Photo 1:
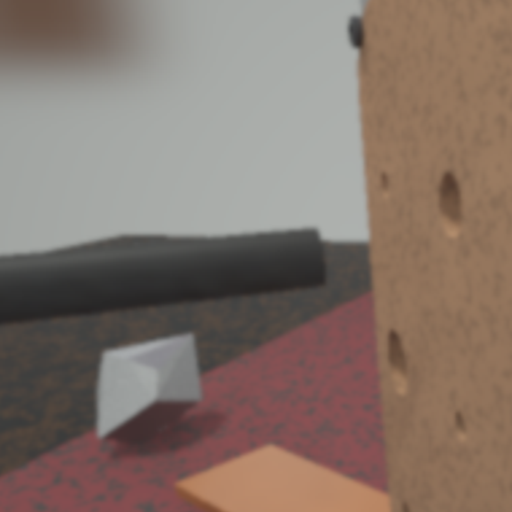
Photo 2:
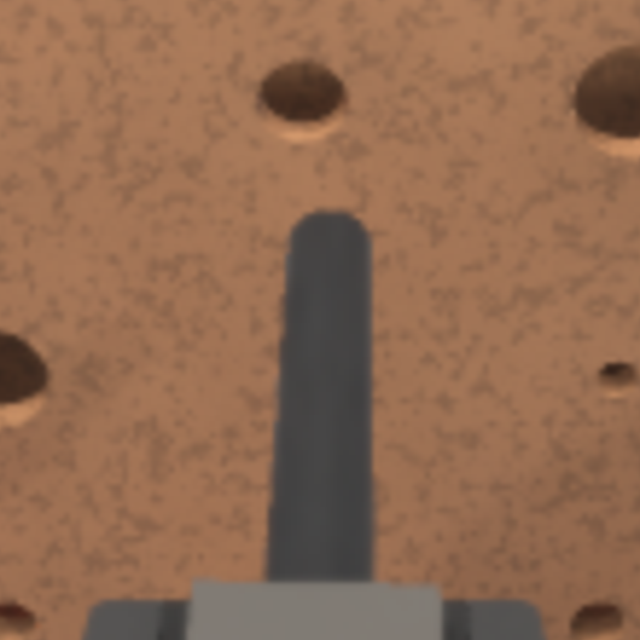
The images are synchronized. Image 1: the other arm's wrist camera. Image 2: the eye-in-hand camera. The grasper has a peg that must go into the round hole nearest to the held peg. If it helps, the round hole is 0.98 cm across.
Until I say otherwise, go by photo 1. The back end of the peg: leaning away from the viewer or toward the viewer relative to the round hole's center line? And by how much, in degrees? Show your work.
If it were straight, the peg would be seen about 80° from end-on
It's seen about 81° from end-on
Its back end leans 81 - 80 = 1° away from the viewer, so its tip points toward the viewer
Final answer: away, 1°
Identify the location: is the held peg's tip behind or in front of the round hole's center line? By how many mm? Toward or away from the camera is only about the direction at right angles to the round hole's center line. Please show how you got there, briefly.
Photo 1: tip at (320,257), round hole at (450,204)
Photo 2: tip at (329,245), round hole at (302,101)
Let g be the gap along the axis, d the offset away from photo 1's camera, and s the offset downward in photo 1
s ≈ 5.7 mm
In photo 1 it looks 18.3 mm out along the axis: 0.94 g + 0.34 d - 0.01 s = 18.3
In photo 2 it looks 2.8 mm across the axis (right is positive): -0.99 d + 0.17 s = 2.8
Solving: g = 20.2 mm, d = -1.8 mm
Final answer: in front, 1.8 mm
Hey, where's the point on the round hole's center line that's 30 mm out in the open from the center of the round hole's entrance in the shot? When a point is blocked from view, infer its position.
(237,221)
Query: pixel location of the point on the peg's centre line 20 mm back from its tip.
(160,273)
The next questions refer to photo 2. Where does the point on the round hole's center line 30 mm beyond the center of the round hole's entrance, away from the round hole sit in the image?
(300,251)
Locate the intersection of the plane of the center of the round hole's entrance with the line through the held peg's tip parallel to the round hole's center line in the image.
(327,145)
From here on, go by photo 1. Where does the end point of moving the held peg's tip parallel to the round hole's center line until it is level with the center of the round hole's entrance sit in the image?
(458,243)
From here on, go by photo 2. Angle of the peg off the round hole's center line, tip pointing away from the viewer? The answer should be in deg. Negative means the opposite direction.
0
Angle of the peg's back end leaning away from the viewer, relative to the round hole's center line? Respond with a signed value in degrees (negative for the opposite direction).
0
